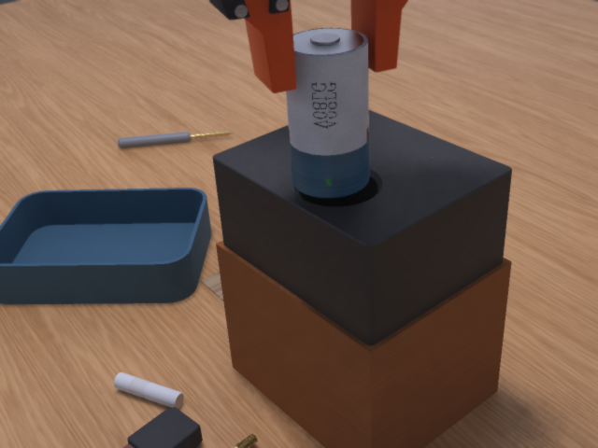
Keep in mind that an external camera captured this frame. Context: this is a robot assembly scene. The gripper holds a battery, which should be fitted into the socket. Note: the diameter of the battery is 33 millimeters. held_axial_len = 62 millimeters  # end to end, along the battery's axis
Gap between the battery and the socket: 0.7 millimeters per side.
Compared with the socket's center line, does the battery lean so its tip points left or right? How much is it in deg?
0°
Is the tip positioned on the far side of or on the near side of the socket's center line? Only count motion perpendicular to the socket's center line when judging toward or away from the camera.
Near side
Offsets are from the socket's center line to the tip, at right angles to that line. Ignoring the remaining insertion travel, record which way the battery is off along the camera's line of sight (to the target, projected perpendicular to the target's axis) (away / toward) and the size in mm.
Toward, 3 mm
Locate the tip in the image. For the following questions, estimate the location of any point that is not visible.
[330, 179]
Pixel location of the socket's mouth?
[338, 183]
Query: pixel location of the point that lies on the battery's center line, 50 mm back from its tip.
[326, 68]
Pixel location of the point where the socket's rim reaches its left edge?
[298, 185]
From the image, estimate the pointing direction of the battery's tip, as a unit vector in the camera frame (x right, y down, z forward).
[0.06, 0.85, 0.53]
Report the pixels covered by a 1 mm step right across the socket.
2.3
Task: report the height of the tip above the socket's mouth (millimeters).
4 mm
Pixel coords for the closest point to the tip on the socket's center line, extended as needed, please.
[337, 175]
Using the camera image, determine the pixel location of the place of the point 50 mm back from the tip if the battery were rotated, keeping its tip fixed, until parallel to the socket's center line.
[326, 68]
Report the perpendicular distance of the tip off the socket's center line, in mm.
4 mm
